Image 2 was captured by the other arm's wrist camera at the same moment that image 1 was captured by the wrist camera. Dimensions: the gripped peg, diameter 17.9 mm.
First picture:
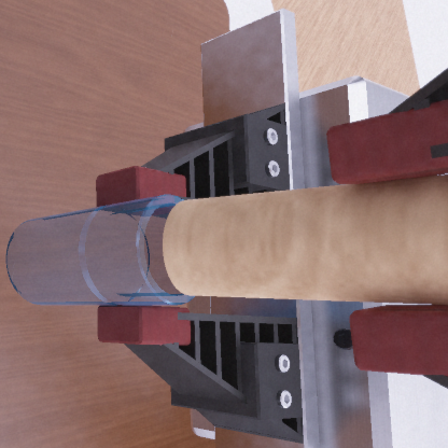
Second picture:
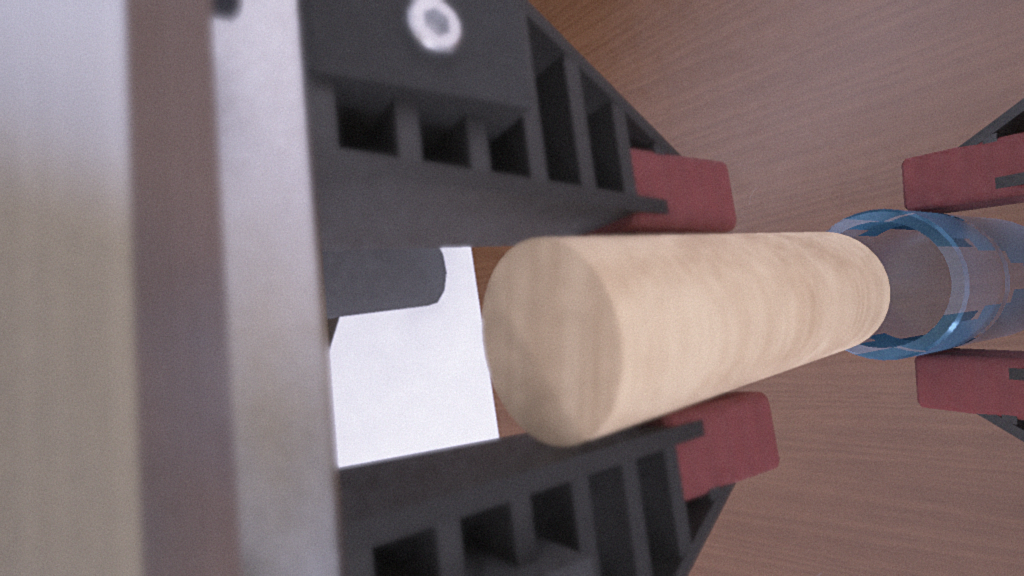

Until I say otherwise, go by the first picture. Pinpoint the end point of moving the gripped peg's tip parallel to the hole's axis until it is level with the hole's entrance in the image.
(160, 250)
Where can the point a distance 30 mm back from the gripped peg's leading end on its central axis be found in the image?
(390, 241)
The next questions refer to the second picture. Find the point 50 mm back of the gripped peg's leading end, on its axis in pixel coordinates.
(587, 333)
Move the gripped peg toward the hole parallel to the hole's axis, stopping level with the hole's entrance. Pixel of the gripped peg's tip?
(842, 290)
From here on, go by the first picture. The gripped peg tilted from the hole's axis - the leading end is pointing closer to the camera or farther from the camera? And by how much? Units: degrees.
Closer, 6 degrees
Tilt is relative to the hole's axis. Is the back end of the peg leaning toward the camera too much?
No
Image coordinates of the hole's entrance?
(175, 249)
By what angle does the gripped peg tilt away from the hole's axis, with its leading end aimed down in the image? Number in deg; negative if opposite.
-3
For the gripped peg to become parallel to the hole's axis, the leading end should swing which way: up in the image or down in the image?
Down
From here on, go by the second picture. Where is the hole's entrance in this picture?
(874, 284)
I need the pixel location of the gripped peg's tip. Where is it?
(820, 291)
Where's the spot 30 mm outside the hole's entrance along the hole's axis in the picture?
(751, 292)
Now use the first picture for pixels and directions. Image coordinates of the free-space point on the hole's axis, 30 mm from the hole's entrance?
(346, 233)
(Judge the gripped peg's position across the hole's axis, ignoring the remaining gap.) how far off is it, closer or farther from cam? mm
closer, 4.7 mm
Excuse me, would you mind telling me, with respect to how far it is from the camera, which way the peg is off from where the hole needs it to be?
Too near the camera
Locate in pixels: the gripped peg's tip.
(189, 247)
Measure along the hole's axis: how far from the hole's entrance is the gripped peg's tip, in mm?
6.3 mm
